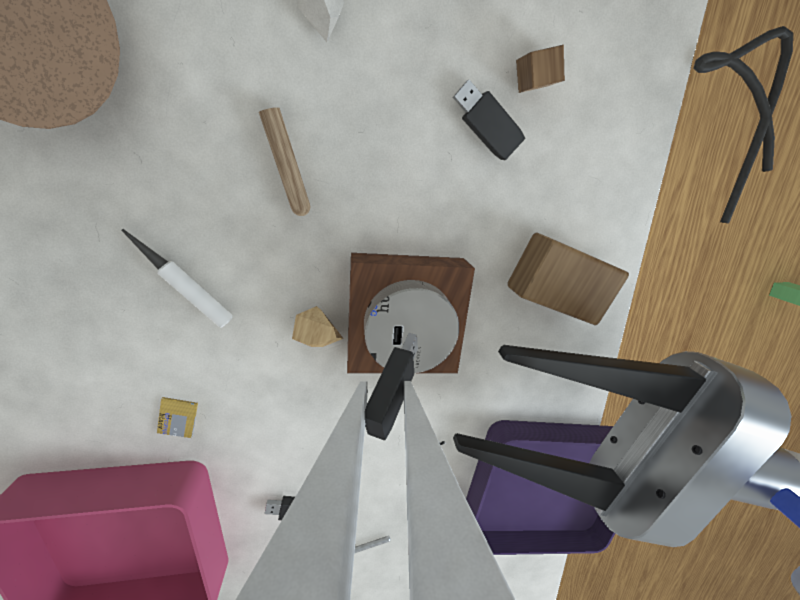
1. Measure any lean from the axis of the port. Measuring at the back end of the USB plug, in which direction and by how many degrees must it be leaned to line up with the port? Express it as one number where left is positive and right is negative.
-34.1°

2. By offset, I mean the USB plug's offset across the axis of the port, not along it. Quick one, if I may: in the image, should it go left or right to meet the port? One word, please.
left

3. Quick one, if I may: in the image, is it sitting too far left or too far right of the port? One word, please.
right

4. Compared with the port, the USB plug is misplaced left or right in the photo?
Right

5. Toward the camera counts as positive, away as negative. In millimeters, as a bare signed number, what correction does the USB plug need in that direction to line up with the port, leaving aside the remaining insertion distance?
-15.5

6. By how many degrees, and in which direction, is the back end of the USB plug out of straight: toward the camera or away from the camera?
19.2°, away from the camera

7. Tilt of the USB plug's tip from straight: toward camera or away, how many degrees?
Toward, 19.2°

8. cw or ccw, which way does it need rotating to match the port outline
cw

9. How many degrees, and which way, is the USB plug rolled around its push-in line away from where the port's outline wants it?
5.7° counterclockwise.
